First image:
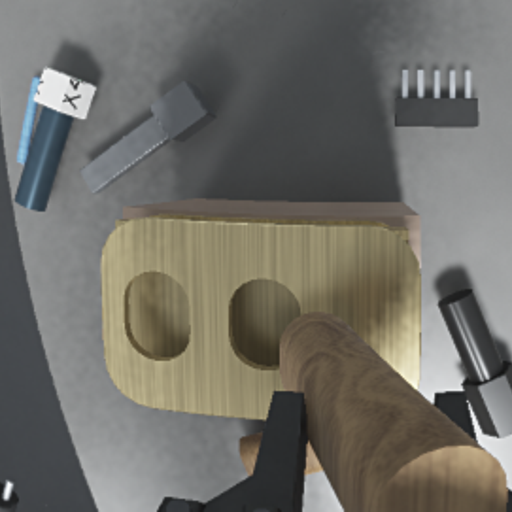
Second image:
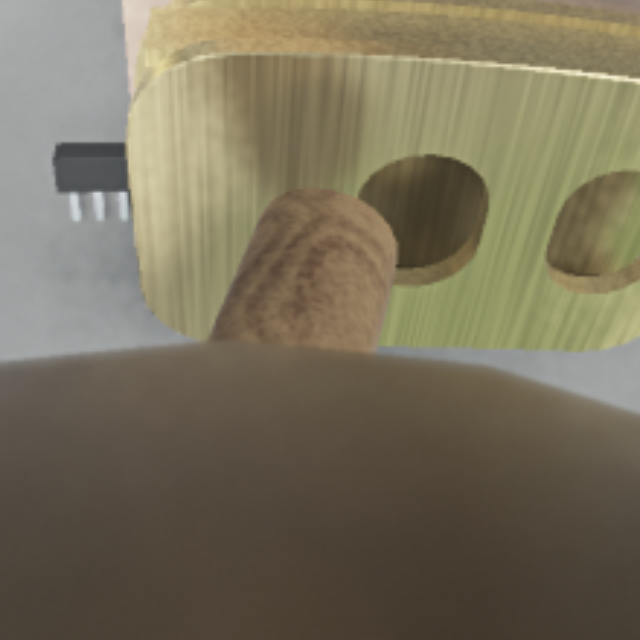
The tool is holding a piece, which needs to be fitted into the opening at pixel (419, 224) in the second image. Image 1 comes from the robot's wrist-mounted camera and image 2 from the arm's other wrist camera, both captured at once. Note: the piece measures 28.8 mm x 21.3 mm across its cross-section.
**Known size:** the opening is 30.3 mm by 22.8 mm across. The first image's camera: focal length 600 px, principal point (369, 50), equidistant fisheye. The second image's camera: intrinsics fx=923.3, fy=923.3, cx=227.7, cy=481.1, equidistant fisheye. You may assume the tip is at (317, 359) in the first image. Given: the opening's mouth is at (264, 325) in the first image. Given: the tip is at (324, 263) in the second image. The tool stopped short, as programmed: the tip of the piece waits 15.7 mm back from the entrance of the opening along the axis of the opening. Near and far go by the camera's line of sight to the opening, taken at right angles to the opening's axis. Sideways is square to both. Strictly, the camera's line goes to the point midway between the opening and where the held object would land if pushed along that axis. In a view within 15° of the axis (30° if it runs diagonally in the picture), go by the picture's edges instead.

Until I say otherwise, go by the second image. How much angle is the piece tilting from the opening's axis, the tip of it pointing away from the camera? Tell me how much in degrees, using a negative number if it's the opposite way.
+5
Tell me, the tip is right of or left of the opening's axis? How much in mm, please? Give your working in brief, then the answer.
Tip at (324, 263), opening at (419, 224)
Gap along the axis ≈ 15.7 mm
Pushed straight in, it lands at (317, 197)
Its miss has a component of 95.7 px left
Scale that way ≈ 6.02 px/mm
Offset = 95.7 / 6.02 = 15.9 mm
Final answer: 15.9 mm left
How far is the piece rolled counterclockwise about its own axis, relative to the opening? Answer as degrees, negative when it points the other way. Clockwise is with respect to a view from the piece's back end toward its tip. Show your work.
Across its tip, its midline runs from (256, 248) to (393, 278)
Matched to the opening, that would run from (256, 248) to (393, 278)
So it's rolled about 0°
Final answer: 0
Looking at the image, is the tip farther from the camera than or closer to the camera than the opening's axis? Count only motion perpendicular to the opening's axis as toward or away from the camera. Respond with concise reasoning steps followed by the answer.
The second image: tip at (324, 263), opening at (419, 224)
The first image: tip at (317, 359), opening at (264, 325)
Let g be the gap along the axis, d the offset away from the second image's camera, and s the offset to the right in the second image
s ≈ -15.9 mm
In the second image it looks 3.0 mm out along the axis: 0.68 g + 0.73 d + 0.05 s = 3.0
In the first image it looks -0.3 mm out along the axis: 0.3 g - 0.65 d + 0.7 s = -0.3
Solving: g = 15.7 mm, d = -9.4 mm
Final answer: closer
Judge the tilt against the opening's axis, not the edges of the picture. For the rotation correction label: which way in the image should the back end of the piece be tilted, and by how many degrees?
Right, 16°
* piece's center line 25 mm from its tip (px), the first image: (338, 389)
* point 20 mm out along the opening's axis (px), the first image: (252, 342)
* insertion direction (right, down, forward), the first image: [0.00, 0.21, 0.98]
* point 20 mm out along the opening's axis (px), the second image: (436, 311)
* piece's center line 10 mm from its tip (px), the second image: (309, 308)
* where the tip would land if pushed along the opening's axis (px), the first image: (321, 344)
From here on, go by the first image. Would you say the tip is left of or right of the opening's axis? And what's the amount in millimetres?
18.3 mm right
